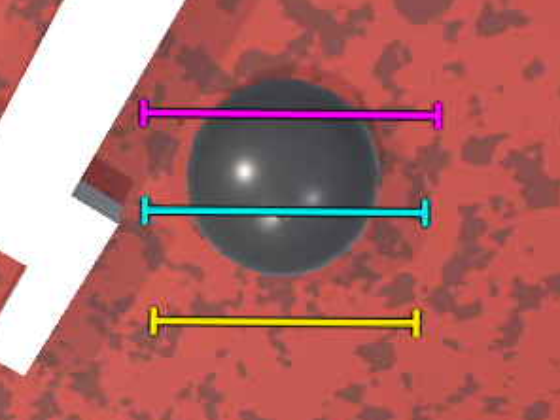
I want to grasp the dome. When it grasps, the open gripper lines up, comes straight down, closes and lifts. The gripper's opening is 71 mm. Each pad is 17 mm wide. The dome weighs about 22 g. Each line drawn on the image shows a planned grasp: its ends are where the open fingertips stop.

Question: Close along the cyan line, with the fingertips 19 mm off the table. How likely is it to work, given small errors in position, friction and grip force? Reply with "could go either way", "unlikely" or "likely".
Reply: unlikely
